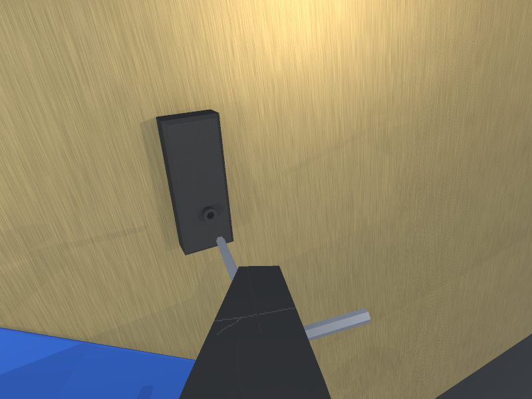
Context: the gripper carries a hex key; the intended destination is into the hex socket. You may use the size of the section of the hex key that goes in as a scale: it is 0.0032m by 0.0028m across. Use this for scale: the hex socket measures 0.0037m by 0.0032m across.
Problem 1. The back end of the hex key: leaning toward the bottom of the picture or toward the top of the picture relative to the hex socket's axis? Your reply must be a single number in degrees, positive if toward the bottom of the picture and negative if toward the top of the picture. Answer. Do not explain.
-9
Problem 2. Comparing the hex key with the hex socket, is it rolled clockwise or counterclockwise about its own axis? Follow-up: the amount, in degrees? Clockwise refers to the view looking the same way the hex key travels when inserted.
Unclear from this view: probably between 6° clockwise and 29° counterclockwise. I'd look again from closer, or from another side.
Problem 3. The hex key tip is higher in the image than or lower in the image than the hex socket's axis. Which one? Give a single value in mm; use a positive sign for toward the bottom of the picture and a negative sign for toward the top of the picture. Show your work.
Tip at (220, 239), hex socket at (210, 215)
Gap along the axis ≈ 23.0 mm
Pushed straight in, it lands at (203, 217)
Its miss has a component of 0.2 px toward the bottom of the picture
Scale that way ≈ 2.05 px/mm
Offset = 0.2 / 2.05 = 0.1 mm
=> 0.1
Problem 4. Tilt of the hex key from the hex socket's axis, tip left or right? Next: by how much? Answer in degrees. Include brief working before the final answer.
Tip at (220, 239)
30 mm back along its center line: (233, 271)
If it were straight, that would be at (251, 281)
The difference has a component of 17.1 px left
At about 3.07 px/mm, that's 17.1 / 3.07 = 5.6 mm
Its back end leans asin(5.6 / 30) = 11° that way, so its tip points right
=> right, 11°
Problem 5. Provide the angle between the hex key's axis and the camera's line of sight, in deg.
21°
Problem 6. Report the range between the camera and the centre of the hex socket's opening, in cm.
16.1 cm
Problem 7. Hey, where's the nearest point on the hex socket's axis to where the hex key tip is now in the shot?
(228, 237)
